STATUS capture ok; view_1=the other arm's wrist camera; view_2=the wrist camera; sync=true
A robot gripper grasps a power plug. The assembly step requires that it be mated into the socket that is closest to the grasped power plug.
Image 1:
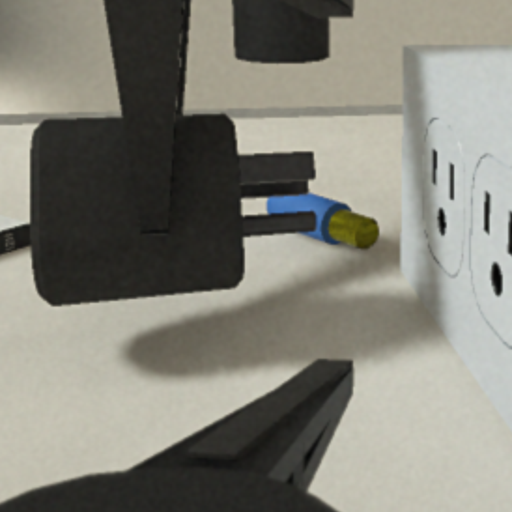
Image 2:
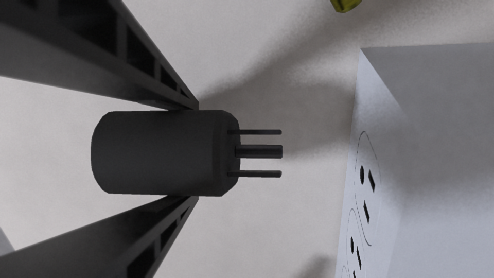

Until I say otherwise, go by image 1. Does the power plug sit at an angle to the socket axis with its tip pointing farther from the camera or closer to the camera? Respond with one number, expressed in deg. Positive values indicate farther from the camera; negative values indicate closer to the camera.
0

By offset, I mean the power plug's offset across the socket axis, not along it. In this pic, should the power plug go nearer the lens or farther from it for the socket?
Nearer

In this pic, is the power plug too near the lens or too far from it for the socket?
Too far

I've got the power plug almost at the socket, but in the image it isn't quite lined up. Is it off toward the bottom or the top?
top

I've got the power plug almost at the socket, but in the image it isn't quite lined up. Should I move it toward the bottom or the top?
bottom

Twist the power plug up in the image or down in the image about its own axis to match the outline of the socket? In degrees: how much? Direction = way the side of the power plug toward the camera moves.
down, 31 degrees
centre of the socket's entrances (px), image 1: (442,196)
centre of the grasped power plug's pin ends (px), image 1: (313,195)
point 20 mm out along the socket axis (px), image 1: (352,202)
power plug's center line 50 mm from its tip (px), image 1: (66,211)
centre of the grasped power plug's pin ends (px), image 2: (282,152)
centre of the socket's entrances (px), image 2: (365,186)
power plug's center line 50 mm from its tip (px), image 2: (135,151)
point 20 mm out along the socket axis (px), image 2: (302,184)
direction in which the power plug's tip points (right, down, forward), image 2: [0.99, 0.00, -0.15]
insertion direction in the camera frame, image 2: [0.99, 0.00, -0.15]
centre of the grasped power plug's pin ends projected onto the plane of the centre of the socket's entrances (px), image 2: (369,152)
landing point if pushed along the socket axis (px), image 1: (427,187)
